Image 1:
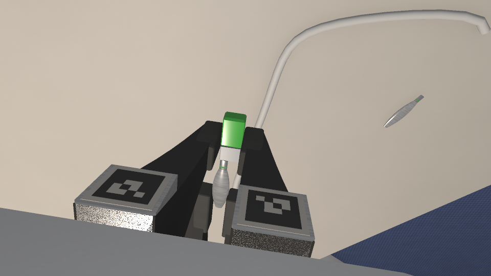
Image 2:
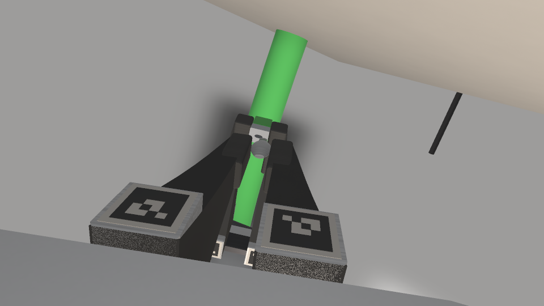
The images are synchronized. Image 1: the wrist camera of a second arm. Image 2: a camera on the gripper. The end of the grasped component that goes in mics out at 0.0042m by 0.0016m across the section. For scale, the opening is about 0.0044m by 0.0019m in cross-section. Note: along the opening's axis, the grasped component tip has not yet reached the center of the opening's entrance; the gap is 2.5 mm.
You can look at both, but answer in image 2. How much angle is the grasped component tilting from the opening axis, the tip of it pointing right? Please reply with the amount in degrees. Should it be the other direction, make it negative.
0
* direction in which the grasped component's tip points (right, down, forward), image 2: [0.02, -0.21, 0.98]
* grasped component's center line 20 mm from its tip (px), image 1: (221, 184)
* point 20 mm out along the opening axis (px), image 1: (226, 186)
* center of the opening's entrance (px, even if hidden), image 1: (230, 156)
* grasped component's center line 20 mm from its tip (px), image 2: (261, 146)
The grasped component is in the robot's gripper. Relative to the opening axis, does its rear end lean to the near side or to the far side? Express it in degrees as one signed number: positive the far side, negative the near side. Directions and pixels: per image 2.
-10
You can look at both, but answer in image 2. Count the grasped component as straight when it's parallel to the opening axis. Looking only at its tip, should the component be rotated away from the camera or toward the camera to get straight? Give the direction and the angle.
Toward the camera, 10°
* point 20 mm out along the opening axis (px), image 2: (253, 150)
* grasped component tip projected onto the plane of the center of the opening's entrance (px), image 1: (224, 155)
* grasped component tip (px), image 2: (263, 139)
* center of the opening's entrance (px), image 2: (258, 136)
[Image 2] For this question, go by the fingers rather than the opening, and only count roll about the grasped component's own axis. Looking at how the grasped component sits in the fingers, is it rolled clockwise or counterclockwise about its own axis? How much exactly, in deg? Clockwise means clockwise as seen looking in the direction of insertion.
Unclear from this view: somewhere between 28 deg clockwise and 5 deg counterclockwise. A closer look or another angle would help.
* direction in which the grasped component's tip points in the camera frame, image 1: [0.13, -0.75, -0.65]
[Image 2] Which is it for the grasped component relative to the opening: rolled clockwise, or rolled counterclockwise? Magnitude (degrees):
Can't tell exactly from this view: somewhere between 5 deg clockwise and 28 deg counterclockwise. A closer look or another angle would help.
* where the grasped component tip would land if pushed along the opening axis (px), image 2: (263, 137)
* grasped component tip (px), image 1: (224, 159)
